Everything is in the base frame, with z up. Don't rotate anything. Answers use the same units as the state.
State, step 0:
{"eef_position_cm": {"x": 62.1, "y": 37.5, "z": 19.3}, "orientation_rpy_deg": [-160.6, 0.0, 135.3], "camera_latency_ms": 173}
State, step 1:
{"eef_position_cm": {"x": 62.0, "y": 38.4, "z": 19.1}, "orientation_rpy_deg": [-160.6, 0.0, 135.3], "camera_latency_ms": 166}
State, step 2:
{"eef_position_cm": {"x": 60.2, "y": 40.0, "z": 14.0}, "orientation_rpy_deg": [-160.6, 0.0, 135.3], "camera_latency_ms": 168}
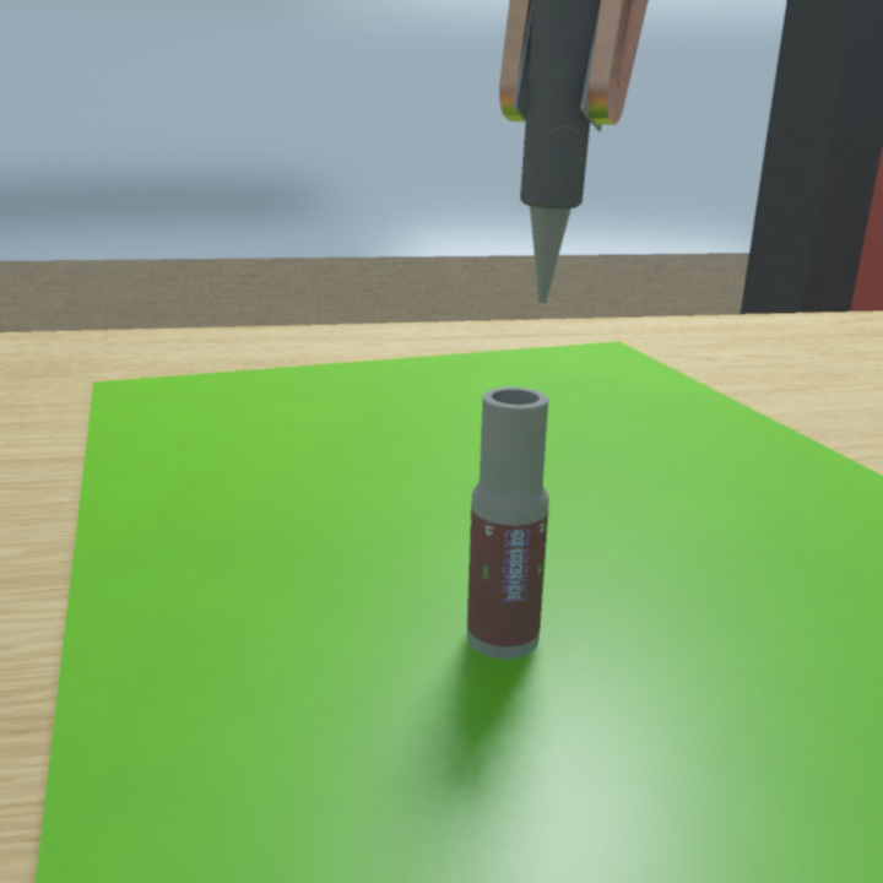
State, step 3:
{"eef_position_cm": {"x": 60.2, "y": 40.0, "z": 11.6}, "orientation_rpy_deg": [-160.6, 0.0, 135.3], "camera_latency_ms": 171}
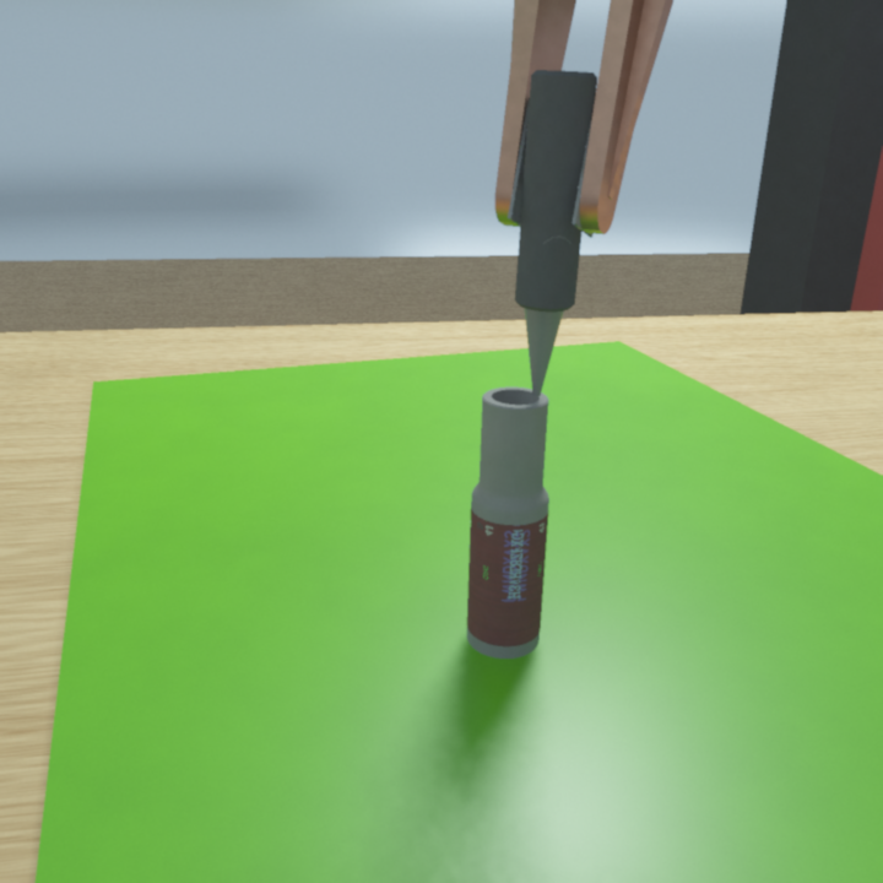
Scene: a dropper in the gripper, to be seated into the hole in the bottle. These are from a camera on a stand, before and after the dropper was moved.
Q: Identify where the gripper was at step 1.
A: {"x": 62.0, "y": 38.4, "z": 19.1}
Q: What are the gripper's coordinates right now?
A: {"x": 60.2, "y": 40.0, "z": 11.6}
